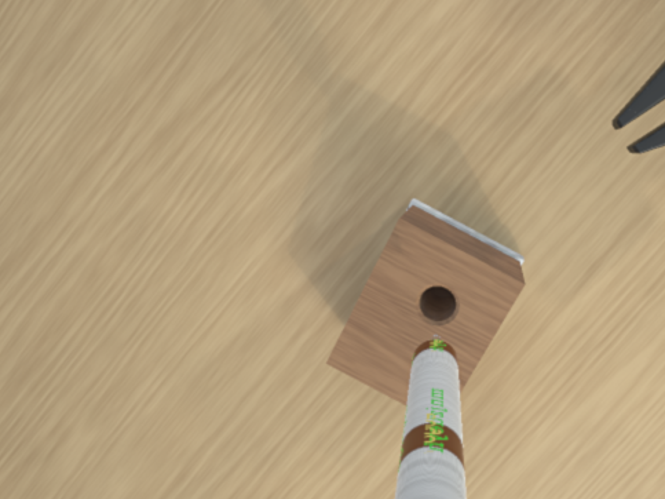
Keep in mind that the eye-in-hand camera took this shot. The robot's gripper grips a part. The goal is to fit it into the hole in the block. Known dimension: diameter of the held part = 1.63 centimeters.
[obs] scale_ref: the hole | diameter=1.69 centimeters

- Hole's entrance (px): (437, 304)
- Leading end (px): (435, 336)
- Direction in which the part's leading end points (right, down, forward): [0.02, -0.24, 0.97]
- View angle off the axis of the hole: 19°
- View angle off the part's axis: 22°
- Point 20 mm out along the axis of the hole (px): (432, 320)
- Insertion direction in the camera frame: [0.11, -0.24, 0.97]
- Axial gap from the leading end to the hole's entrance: 27.2 mm
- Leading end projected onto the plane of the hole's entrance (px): (441, 313)

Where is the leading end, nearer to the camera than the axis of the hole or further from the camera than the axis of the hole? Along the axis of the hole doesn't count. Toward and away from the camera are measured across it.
Further

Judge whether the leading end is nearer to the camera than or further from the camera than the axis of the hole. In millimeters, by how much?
Further, 3.5 mm

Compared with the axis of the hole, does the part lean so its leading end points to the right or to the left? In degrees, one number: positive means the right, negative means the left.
-5

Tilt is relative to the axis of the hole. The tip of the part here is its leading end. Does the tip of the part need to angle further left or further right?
Further right
